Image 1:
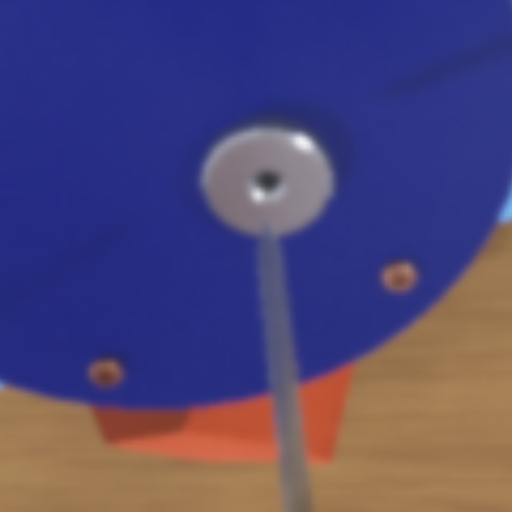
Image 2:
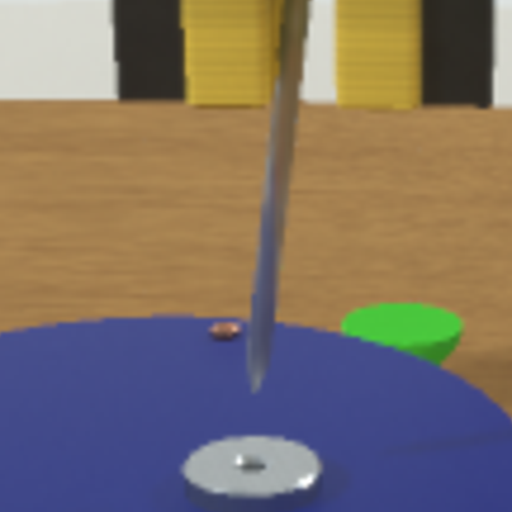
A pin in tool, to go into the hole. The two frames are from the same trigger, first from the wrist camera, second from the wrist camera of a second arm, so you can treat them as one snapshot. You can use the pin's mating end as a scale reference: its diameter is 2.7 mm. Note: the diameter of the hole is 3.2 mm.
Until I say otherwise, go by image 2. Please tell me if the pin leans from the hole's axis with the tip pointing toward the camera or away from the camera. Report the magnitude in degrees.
11° away

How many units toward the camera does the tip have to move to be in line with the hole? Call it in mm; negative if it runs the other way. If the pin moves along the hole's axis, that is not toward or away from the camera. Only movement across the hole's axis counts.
1.8

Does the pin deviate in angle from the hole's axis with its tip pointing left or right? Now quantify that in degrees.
6° left

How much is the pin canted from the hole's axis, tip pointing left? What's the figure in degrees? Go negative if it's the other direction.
6
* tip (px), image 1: (265, 219)
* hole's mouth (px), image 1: (267, 185)
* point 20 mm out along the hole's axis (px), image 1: (259, 318)
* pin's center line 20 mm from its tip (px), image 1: (284, 389)
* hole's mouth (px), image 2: (252, 463)
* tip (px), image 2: (254, 393)
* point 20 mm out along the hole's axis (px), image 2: (248, 294)
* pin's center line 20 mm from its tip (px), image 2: (271, 235)
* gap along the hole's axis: 7.7 mm
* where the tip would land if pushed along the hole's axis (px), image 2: (256, 456)
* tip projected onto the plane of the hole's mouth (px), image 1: (268, 173)

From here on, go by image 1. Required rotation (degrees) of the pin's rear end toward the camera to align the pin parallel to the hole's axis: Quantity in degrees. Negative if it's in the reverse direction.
10
